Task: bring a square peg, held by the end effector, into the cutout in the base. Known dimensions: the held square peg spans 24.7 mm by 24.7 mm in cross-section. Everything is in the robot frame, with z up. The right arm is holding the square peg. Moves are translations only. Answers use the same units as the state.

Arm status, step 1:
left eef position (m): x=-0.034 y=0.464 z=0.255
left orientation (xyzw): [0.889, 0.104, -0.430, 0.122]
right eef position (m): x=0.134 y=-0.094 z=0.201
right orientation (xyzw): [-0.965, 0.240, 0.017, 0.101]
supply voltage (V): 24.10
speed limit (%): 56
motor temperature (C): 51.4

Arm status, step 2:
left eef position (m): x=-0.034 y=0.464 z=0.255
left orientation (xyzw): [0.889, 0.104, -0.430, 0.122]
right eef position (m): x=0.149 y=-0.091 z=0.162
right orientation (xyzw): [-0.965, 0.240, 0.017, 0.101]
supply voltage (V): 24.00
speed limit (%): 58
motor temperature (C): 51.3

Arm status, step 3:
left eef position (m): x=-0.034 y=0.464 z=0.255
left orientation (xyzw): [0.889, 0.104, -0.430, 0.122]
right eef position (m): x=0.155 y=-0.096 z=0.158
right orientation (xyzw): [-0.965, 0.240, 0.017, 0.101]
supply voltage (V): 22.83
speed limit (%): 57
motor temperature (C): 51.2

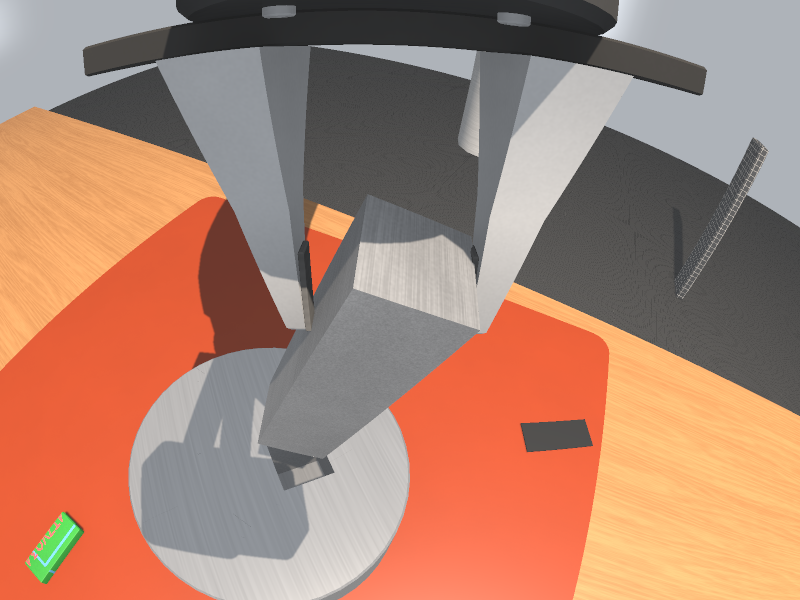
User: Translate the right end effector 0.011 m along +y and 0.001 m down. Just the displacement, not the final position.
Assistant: x=0.000 y=0.011 z=-0.001
